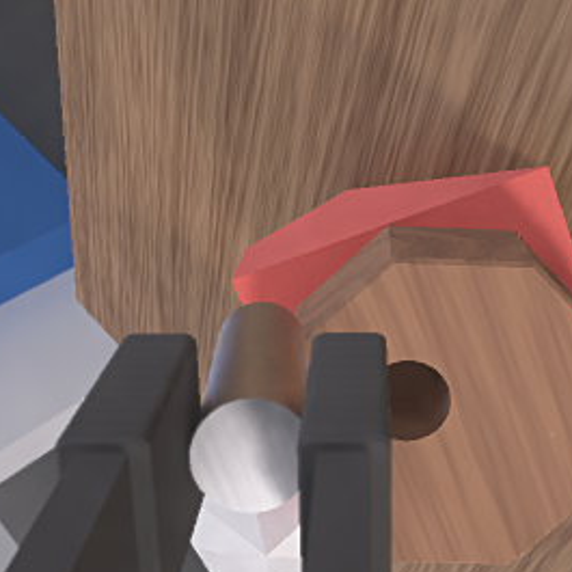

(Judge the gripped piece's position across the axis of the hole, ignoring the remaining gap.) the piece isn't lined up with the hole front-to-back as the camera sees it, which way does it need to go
back, away from the camera
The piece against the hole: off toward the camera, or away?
toward the camera
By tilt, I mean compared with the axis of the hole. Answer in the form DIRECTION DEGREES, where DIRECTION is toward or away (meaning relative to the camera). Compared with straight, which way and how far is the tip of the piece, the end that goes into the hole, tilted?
away 5
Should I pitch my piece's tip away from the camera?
No.
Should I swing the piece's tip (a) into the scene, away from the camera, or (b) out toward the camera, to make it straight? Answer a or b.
b
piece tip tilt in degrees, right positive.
-5
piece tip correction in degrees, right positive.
5
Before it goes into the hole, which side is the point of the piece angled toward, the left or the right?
It's angled toward the left.
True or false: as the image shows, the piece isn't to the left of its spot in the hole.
False
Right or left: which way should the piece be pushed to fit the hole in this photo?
It should be pushed to the right.
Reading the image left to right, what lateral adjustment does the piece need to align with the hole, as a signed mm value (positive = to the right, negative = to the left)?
+23.8 mm
